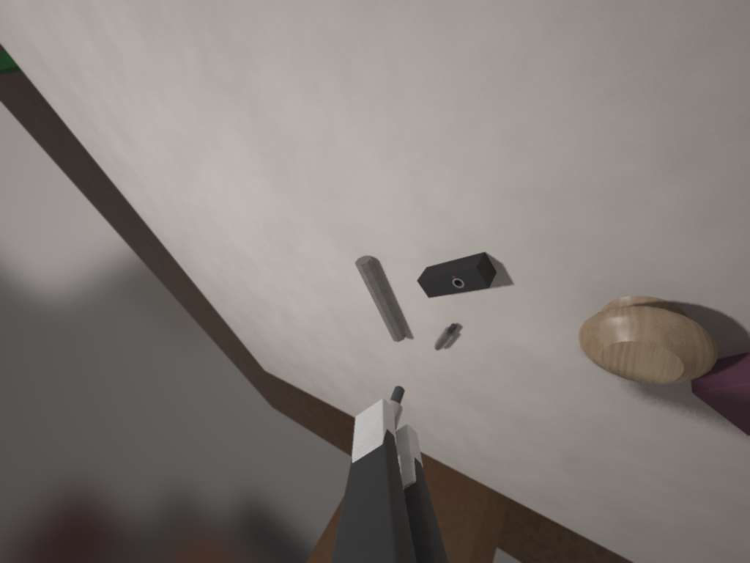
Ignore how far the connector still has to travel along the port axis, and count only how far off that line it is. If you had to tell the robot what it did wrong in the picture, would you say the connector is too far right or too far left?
I'd say it's too far right.
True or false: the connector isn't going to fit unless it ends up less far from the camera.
False
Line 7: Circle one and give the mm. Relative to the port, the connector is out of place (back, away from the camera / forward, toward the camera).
Forward, toward the camera, 3 mm
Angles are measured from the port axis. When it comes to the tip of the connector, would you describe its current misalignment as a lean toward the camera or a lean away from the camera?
Away
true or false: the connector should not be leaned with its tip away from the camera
true
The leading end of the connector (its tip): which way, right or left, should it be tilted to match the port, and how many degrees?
Right, 8°
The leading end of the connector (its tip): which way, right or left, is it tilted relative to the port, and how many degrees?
Left, 8°
